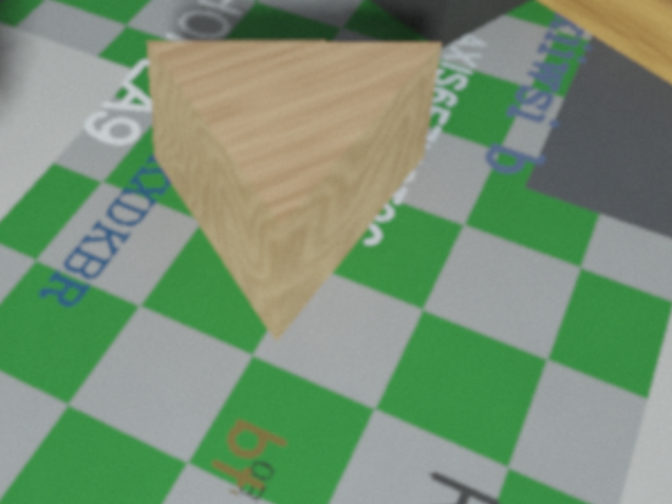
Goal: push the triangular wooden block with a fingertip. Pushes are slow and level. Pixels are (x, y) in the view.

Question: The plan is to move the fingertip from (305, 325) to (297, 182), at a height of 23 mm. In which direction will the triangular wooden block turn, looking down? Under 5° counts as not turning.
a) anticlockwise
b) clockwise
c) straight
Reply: b
